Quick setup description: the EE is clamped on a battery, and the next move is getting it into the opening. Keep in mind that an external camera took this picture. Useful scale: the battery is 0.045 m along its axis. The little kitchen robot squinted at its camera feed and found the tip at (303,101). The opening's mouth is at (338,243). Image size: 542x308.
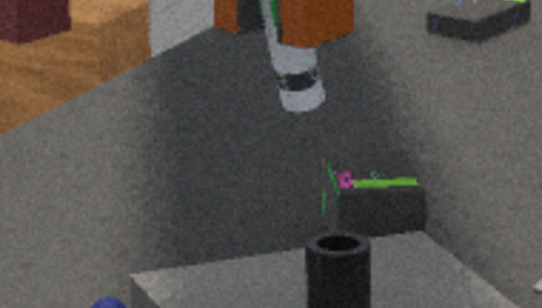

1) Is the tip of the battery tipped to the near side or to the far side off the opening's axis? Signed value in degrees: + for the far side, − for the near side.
15.1
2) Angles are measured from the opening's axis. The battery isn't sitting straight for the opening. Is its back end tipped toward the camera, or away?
Toward
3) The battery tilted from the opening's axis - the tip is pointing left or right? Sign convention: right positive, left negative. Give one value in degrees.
10.0
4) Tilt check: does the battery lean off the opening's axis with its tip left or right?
Right
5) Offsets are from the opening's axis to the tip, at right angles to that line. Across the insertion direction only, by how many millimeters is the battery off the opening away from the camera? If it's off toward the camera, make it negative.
-7 mm
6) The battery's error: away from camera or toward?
Toward the camera.
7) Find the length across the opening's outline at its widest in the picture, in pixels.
44
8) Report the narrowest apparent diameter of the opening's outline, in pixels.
16
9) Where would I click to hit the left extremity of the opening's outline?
(316,243)
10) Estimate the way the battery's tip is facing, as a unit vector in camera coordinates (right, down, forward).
[0.22, 0.82, 0.53]
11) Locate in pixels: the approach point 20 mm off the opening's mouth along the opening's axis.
(338,168)
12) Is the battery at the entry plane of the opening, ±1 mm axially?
No
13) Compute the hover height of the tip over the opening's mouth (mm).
40
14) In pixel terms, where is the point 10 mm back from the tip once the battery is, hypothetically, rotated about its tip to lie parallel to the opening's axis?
(303,61)
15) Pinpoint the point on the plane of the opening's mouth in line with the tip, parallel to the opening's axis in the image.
(304,253)
